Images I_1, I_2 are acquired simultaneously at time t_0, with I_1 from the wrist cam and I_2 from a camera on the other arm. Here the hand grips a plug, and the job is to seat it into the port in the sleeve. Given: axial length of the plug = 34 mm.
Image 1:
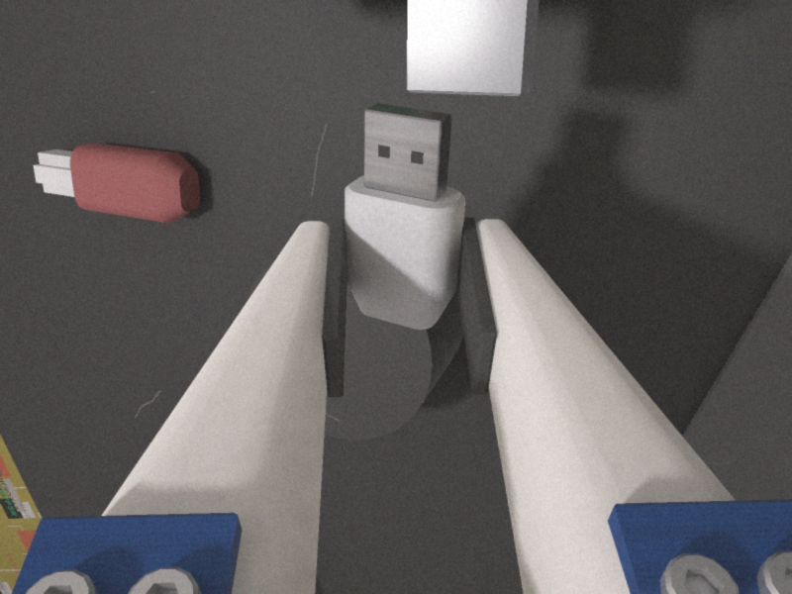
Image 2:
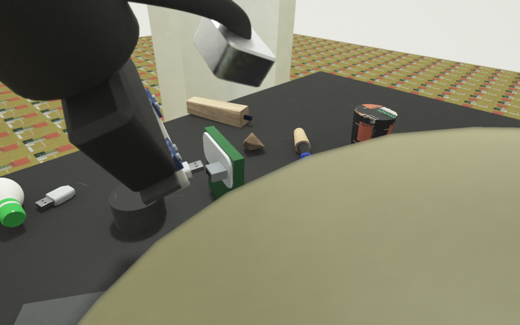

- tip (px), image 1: (408, 111)
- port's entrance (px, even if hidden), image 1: (470, 92)
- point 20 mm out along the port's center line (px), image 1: (464, 224)
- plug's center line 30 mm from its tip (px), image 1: (400, 291)
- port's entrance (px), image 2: (208, 173)
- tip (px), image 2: (202, 164)
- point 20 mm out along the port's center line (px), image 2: (186, 179)
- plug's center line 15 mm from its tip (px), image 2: (186, 170)
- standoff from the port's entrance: 2.5 mm
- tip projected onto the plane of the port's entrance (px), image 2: (205, 164)
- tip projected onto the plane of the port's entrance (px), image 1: (408, 93)

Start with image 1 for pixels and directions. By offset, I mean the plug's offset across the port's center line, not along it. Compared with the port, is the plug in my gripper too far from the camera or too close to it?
It's too close to the camera.

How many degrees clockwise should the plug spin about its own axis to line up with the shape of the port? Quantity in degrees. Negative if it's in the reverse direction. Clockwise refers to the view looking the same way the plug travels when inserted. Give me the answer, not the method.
3.6

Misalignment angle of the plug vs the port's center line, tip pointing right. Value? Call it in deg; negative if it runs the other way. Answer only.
2.2

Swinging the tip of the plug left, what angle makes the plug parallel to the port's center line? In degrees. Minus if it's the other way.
2.2

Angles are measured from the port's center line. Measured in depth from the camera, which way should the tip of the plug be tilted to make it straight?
Away from the camera

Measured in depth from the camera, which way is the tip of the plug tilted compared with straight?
Toward the camera

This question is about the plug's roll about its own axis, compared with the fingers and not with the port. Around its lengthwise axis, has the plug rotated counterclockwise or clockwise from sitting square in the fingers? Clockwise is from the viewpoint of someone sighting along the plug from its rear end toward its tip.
counterclockwise

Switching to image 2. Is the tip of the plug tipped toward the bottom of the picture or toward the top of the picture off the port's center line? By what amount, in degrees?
up, 4.1°

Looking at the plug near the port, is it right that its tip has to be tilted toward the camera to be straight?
No

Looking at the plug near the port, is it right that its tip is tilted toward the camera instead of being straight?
Yes
